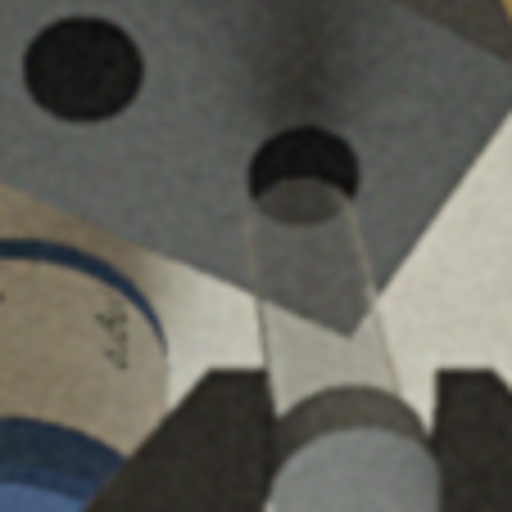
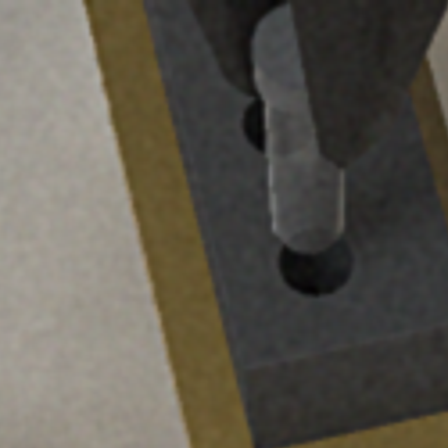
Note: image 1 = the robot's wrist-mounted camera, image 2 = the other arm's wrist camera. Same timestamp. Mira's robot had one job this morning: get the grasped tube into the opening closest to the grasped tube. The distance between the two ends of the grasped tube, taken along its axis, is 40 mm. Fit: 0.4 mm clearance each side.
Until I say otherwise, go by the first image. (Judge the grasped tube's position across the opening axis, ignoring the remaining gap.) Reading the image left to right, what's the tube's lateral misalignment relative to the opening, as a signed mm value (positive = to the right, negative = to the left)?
-1 mm
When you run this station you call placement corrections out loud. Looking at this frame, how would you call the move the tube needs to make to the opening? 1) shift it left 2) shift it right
2
